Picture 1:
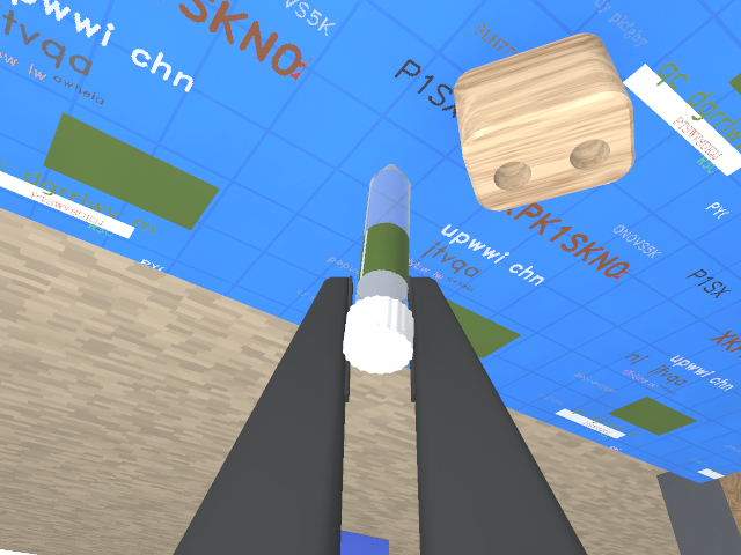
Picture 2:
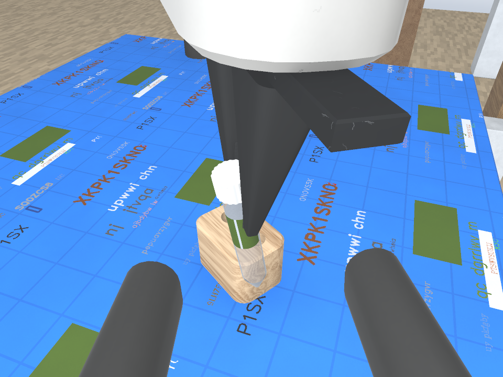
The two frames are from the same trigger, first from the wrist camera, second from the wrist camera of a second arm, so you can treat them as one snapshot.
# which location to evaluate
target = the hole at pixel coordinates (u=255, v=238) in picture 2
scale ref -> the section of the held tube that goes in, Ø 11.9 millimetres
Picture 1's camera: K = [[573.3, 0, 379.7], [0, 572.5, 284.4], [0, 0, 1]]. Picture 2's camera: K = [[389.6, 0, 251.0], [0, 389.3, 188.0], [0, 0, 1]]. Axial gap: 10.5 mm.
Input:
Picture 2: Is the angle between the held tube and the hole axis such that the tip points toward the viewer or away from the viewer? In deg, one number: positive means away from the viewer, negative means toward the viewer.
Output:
6
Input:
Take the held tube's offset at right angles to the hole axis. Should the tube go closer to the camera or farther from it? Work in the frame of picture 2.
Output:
Farther
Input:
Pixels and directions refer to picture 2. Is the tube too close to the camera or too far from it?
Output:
Too close
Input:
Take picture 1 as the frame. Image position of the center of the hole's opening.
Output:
(512,176)
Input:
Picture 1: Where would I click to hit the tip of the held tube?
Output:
(391,168)
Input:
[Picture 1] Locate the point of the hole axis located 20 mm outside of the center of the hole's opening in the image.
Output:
(521,218)
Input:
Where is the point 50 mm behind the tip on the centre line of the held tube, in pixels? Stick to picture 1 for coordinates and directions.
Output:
(383,274)
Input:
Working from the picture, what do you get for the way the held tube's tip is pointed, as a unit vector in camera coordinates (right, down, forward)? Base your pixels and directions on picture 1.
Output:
[0.05, -0.67, 0.74]
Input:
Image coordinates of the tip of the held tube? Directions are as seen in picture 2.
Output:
(257,284)
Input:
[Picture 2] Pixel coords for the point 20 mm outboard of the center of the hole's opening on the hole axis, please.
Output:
(255,213)
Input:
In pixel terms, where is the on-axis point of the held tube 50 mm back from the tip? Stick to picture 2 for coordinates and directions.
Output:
(241,217)
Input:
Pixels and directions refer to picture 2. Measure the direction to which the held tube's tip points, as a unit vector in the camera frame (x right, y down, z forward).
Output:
[0.14, 0.72, 0.68]
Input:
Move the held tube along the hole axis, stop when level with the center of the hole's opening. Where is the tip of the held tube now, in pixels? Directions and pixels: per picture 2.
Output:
(256,297)
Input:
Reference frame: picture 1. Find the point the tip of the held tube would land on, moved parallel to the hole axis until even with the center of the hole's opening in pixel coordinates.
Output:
(391,147)
